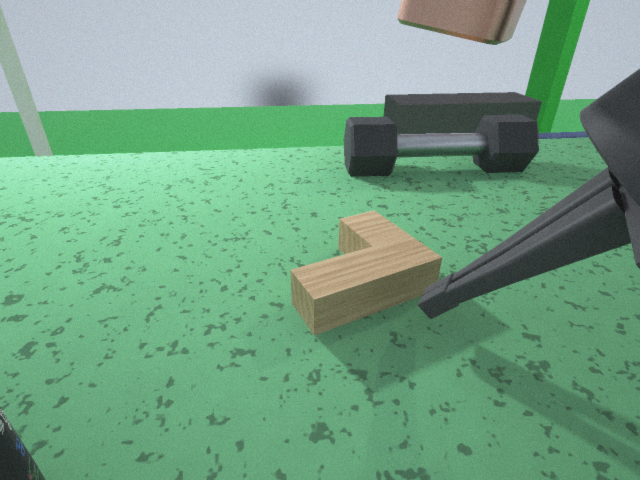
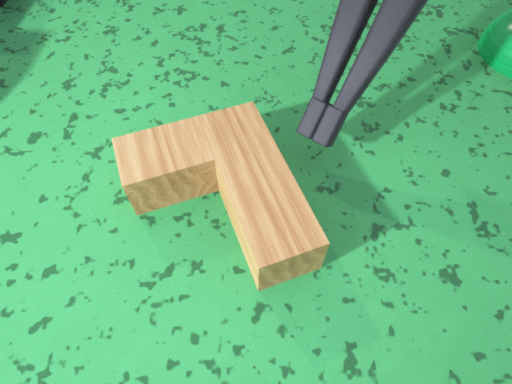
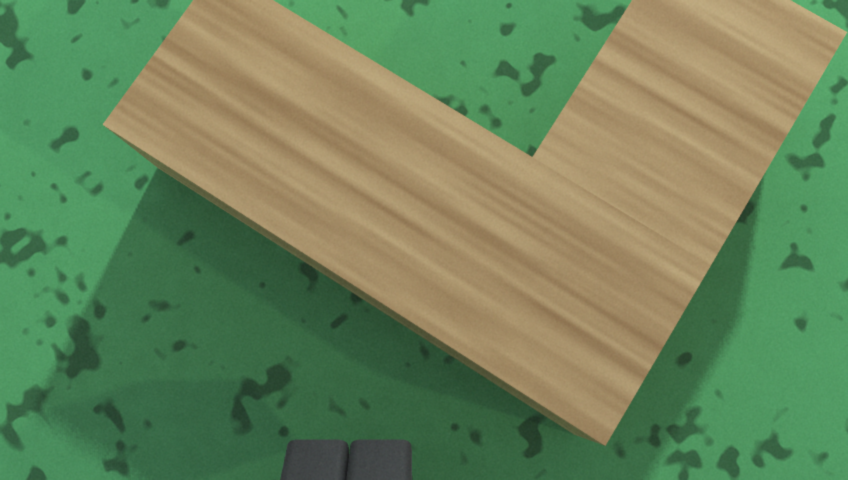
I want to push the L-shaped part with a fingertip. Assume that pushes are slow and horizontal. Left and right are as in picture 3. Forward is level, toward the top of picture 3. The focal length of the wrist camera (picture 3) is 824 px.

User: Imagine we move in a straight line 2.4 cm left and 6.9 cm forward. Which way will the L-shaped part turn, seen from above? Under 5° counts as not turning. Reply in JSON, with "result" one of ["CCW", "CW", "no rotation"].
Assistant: {"result": "CW"}

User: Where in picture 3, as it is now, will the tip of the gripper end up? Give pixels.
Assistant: (207, 19)

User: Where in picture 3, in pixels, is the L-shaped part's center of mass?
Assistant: (491, 181)

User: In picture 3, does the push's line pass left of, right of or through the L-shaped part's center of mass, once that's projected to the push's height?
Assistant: Left of it
